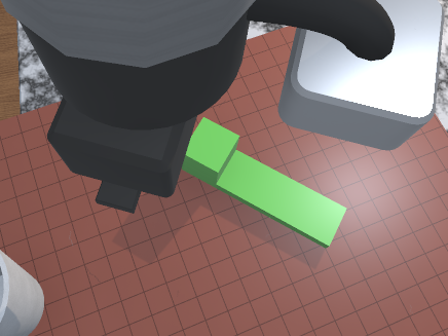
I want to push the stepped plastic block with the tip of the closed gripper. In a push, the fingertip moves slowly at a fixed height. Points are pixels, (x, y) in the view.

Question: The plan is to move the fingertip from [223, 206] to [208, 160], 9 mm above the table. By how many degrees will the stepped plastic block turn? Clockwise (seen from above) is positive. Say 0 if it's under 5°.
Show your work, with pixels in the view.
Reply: In the view, it goes mostly up.
The center of mass is at [241, 173].
The push's line passes left of the center of mass.
Pushing up, left of the center of mass, turns it clockwise.
Answer: 24
